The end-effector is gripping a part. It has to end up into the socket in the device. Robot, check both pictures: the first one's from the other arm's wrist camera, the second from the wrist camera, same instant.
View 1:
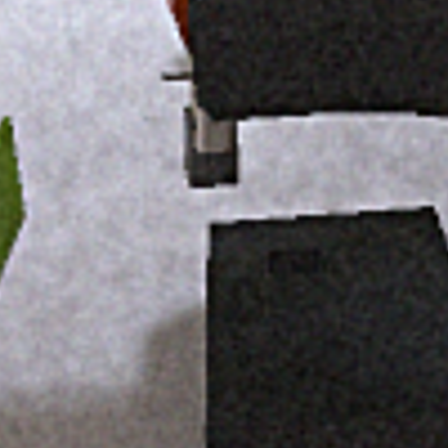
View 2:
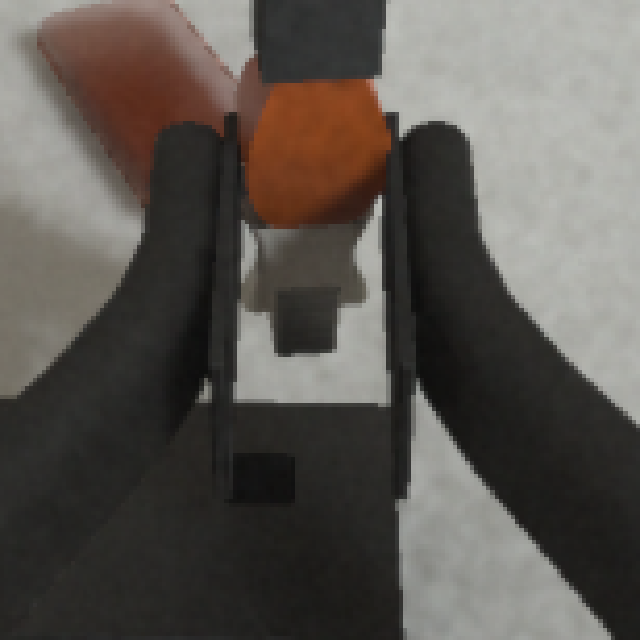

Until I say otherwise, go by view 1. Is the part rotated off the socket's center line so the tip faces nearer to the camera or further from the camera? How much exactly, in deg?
Nearer, 0.5 deg

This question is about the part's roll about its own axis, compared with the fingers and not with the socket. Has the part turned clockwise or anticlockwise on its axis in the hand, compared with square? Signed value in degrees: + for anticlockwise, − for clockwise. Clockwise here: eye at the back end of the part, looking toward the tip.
8.3

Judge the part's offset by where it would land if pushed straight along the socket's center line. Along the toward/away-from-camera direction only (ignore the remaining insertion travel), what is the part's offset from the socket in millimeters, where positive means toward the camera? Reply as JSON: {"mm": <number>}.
{"mm": -4.5}

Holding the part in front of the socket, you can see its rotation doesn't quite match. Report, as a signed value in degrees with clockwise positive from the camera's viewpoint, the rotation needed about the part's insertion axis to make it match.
+8.5 degrees

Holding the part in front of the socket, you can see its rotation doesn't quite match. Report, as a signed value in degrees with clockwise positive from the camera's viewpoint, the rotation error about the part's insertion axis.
-8.5 degrees

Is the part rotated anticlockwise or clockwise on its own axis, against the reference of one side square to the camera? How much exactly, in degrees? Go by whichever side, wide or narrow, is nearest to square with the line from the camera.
Can't tell exactly from this view: probably between 30.0 deg clockwise and 13.0 deg anticlockwise. I'd look again from closer, or from another side.
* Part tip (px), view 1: (211,178)
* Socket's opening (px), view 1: (296,261)
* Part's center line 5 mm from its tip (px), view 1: (210,145)
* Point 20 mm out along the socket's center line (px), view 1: (288,129)
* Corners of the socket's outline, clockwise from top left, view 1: (267,250), (321,246), (326,272), (269,276)
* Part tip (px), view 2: (302,334)
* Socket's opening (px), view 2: (259,478)
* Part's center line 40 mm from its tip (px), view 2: (315,49)
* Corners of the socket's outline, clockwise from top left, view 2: (225,452), (295,454), (294,505), (222,504)
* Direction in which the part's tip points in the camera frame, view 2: [-0.04, 0.77, 0.63]
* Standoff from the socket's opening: 0.0118 m
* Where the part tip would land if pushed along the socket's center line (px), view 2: (299,410)
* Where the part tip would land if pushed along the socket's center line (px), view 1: (218,253)
